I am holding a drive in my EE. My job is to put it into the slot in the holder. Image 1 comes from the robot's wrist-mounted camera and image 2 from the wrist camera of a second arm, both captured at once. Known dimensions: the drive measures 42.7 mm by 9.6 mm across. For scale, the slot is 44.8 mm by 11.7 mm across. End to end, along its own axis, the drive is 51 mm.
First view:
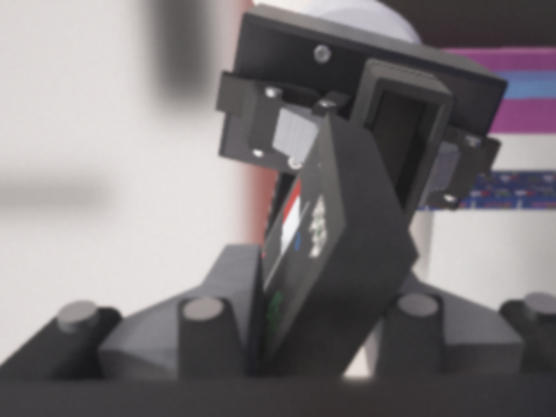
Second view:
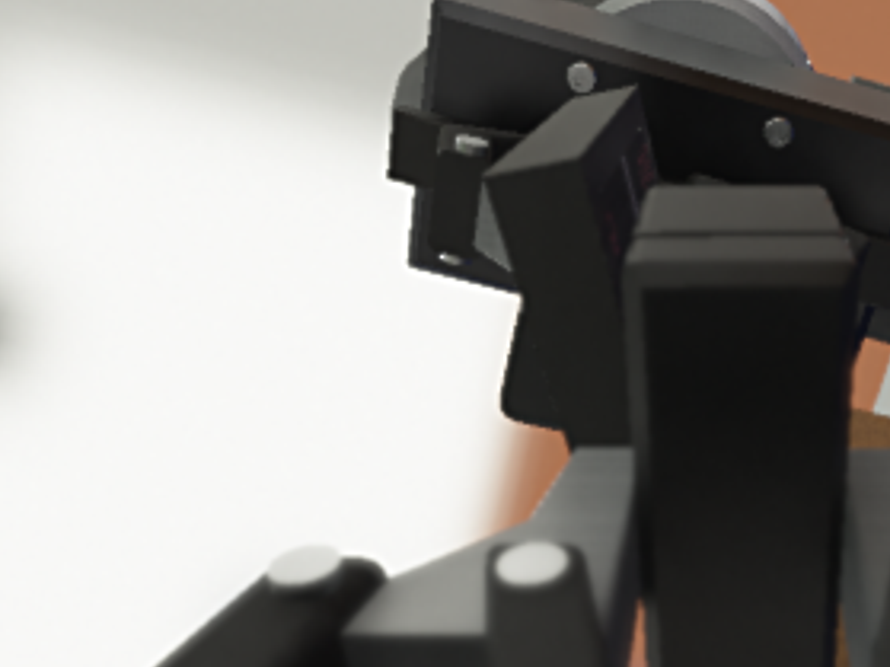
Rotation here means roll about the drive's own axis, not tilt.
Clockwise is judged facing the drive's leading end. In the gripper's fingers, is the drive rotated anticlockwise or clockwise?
Anticlockwise

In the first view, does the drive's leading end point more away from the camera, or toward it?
Away

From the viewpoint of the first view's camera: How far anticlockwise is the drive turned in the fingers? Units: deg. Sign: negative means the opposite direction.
-26
